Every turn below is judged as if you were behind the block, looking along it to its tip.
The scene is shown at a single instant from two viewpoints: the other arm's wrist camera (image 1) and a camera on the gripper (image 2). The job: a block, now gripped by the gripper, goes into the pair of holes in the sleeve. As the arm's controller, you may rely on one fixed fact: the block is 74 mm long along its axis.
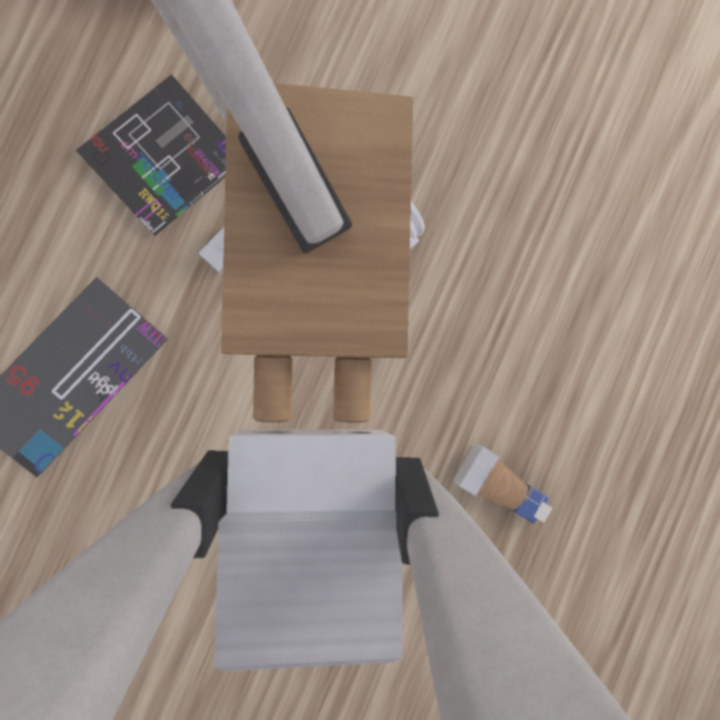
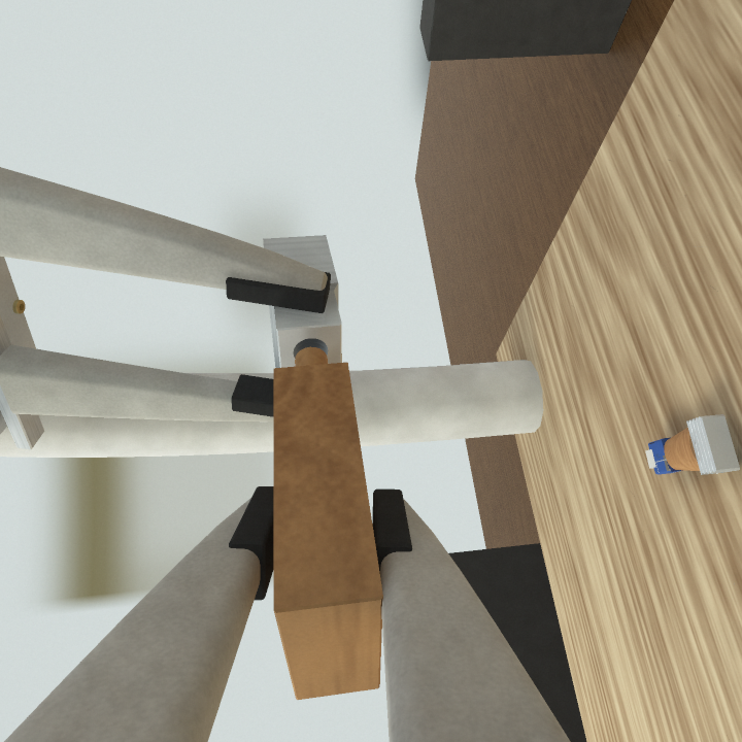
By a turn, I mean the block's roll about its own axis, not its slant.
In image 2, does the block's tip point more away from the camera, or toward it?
Away
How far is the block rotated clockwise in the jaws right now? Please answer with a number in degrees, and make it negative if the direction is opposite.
-2
